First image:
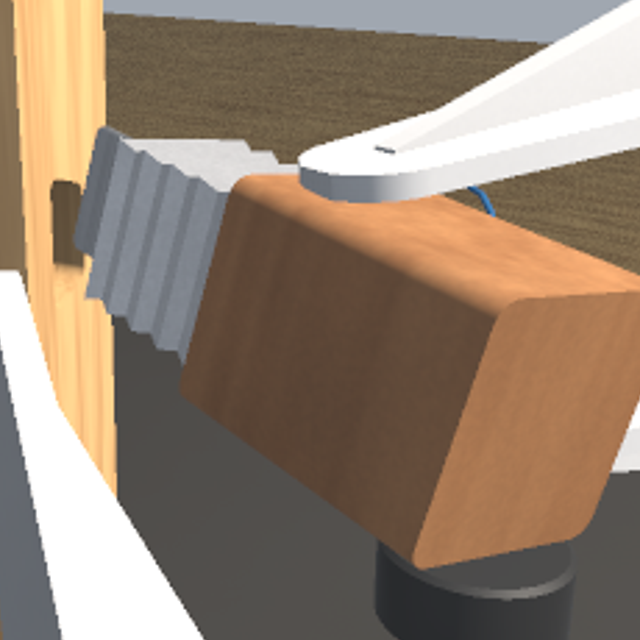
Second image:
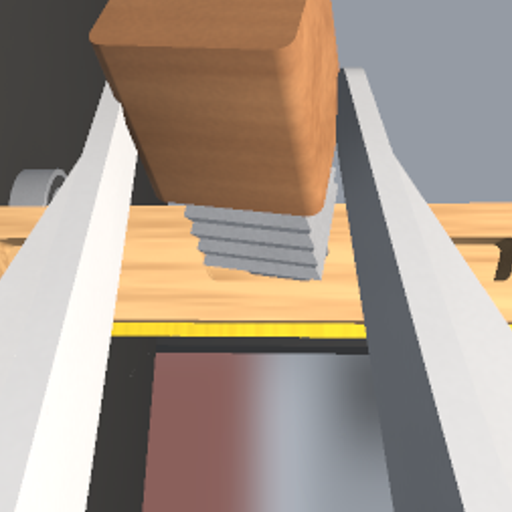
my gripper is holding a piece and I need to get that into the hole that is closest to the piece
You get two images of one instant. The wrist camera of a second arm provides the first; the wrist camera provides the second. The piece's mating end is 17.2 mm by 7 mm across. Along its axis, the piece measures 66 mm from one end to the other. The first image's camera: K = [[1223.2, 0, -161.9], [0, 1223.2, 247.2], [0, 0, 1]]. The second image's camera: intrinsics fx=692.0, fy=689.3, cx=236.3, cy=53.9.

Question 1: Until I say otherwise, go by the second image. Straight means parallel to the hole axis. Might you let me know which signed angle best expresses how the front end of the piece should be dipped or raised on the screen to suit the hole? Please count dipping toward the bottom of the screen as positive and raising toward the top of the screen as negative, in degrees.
-26°
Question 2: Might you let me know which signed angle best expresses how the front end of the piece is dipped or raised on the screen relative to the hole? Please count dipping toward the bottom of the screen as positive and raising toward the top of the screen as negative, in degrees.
+26°
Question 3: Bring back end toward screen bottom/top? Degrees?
Toward screen bottom, 26°
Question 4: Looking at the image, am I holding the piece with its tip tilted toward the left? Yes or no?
No
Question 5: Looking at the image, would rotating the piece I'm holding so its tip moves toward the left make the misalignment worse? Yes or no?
No
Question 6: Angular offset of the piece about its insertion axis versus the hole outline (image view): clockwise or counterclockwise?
clockwise
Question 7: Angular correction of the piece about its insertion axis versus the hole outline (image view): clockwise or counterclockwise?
counterclockwise
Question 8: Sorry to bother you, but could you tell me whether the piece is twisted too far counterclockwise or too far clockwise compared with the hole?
Clockwise
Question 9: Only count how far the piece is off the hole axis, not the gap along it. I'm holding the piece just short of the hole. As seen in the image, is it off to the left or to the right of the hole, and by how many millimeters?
To the right, 8 mm
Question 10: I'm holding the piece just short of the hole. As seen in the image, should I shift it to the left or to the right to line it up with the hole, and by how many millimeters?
To the left, 8 mm
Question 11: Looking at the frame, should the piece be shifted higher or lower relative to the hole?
Higher
